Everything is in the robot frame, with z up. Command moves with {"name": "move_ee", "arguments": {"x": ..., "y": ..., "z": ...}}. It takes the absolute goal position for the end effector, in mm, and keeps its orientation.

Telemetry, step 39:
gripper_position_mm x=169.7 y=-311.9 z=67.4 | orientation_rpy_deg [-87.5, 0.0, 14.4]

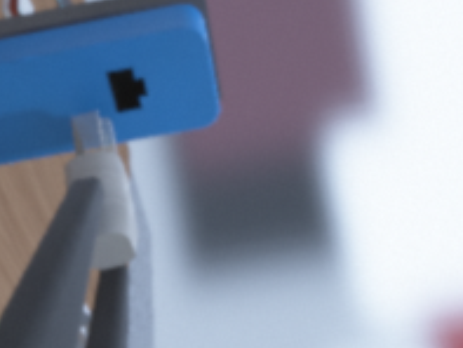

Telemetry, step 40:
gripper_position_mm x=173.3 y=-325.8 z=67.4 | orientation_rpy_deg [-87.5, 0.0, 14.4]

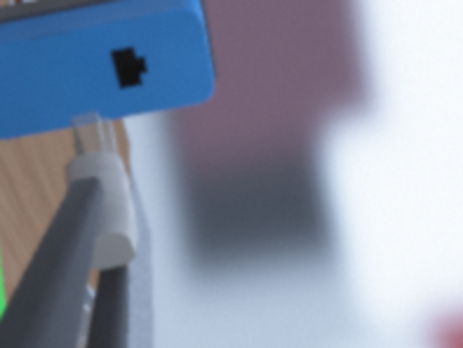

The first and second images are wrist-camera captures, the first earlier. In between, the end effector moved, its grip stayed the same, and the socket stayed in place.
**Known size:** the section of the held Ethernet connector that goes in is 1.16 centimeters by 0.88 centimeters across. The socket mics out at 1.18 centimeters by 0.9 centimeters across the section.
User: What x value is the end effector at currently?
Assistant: 173.3

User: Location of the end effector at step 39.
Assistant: x=169.7 y=-311.9 z=67.4

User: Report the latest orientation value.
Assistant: [-87.5, 0.0, 14.4]
